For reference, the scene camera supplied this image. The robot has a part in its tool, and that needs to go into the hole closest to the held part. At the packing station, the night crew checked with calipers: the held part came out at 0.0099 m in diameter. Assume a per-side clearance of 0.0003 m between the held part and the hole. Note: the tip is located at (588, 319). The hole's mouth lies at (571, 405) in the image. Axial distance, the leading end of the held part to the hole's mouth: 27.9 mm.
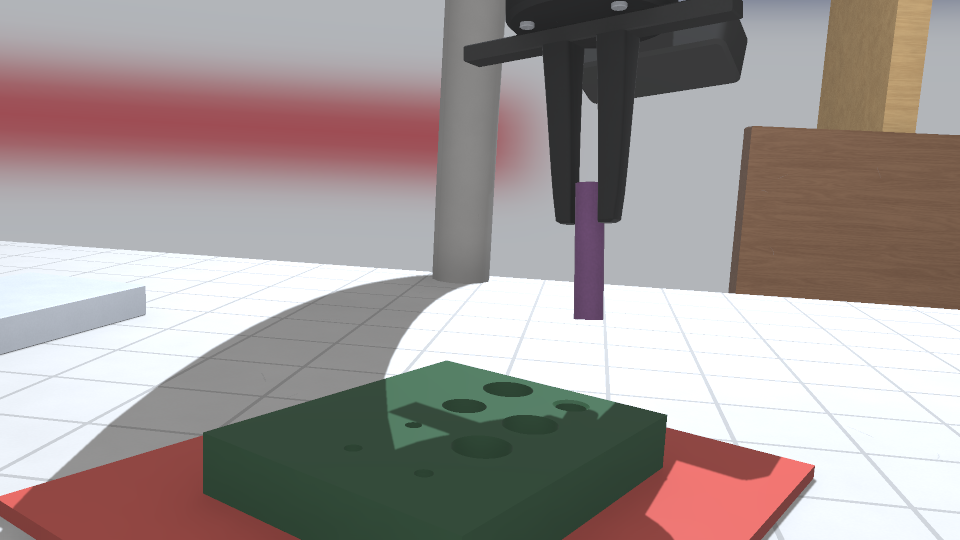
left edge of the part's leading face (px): (573, 319)
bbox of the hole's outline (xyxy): [555, 400, 586, 410]
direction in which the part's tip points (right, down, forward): [-0.02, 1.00, -0.03]
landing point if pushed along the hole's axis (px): (582, 399)
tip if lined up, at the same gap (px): (576, 323)
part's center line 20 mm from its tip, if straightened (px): (592, 260)
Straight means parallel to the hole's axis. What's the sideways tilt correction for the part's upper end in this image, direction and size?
Right, 3°
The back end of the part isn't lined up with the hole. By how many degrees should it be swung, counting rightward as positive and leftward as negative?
+3°
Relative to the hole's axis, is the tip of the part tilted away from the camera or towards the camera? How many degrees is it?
towards, 10°
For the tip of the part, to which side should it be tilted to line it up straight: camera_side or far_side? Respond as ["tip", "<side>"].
["tip", "far_side"]
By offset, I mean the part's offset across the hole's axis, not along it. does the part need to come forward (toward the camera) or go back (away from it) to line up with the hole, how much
forward, 7.8 mm
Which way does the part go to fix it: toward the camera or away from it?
Toward the camera, 7.8 mm.
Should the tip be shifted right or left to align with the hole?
left
